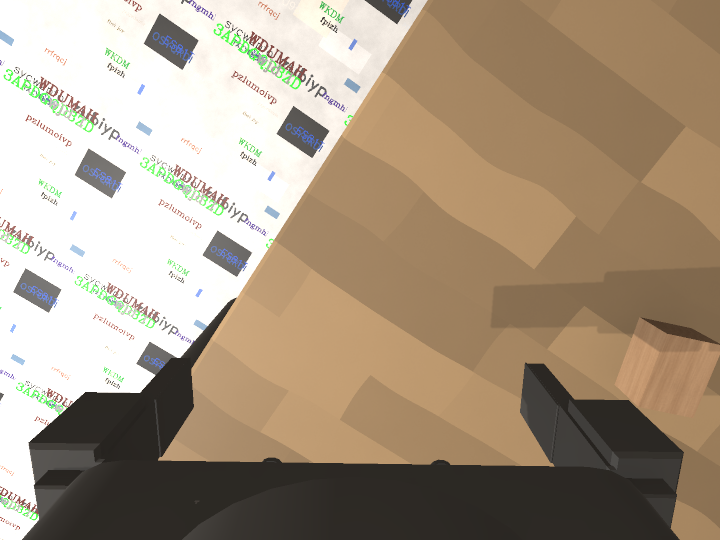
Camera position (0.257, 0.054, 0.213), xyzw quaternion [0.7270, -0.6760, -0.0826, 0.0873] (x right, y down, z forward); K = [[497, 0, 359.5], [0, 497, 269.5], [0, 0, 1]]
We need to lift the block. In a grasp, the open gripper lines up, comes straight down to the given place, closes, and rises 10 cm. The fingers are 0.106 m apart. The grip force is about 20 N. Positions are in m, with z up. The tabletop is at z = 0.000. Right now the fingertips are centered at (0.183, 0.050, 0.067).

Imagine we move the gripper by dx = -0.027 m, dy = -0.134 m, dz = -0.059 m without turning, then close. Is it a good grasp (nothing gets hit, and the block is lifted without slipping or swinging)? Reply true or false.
true

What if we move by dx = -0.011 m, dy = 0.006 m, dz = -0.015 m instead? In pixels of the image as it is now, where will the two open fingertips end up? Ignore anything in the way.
(190, 389) and (487, 394)

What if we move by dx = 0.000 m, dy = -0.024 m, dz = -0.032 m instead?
(281, 348) and (557, 352)

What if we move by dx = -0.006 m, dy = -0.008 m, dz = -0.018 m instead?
(231, 376) and (526, 381)
